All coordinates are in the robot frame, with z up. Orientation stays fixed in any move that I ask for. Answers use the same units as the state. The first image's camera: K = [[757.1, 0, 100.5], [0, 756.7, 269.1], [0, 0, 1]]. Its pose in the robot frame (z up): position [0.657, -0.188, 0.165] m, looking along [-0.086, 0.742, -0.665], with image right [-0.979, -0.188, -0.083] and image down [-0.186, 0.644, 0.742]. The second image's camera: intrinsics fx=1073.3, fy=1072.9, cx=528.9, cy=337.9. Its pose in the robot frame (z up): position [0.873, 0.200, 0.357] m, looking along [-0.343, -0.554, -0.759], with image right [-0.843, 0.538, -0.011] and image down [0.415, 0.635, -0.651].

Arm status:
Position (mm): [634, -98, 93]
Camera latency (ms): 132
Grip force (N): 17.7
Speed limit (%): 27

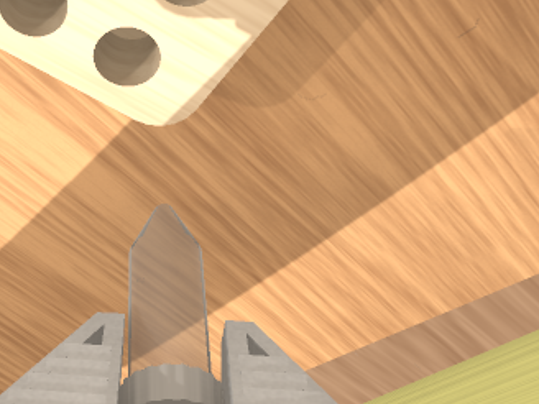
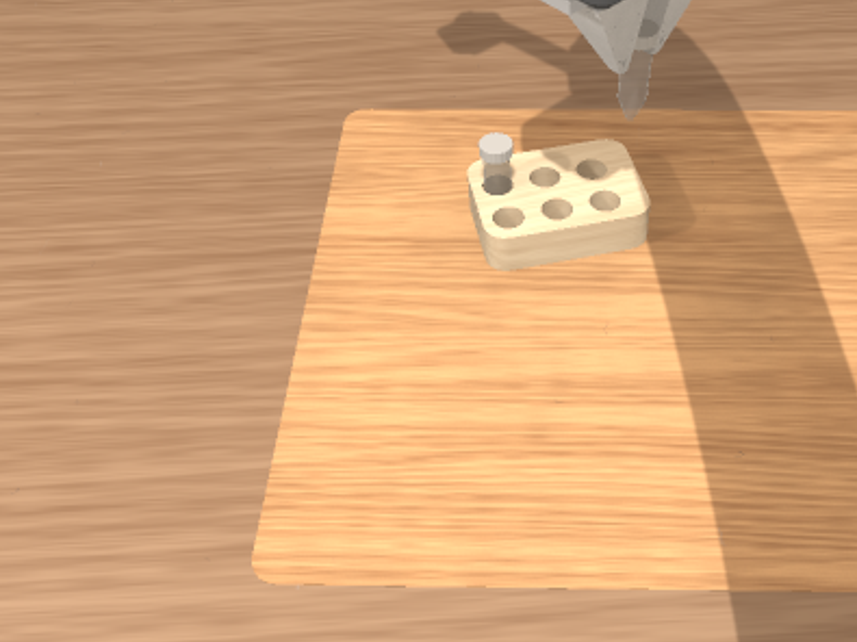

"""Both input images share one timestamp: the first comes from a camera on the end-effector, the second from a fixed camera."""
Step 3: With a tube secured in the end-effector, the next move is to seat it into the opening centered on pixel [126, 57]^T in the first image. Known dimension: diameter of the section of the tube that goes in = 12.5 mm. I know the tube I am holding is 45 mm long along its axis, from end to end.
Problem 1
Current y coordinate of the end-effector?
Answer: -98
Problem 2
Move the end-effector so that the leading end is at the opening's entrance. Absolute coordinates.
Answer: [644, -99, 49]
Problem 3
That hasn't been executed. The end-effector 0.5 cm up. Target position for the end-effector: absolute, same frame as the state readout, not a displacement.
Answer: [634, -98, 98]
